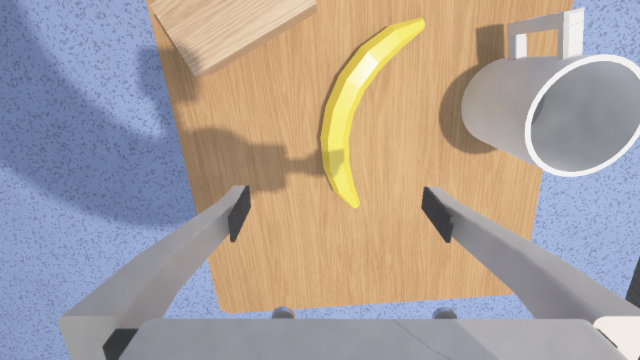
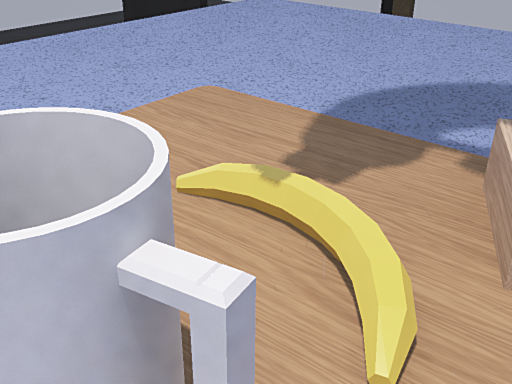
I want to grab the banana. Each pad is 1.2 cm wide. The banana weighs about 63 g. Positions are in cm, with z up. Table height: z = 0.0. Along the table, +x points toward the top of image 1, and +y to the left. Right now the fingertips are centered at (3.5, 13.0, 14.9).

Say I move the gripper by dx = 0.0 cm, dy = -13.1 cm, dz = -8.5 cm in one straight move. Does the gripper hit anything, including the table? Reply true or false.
true
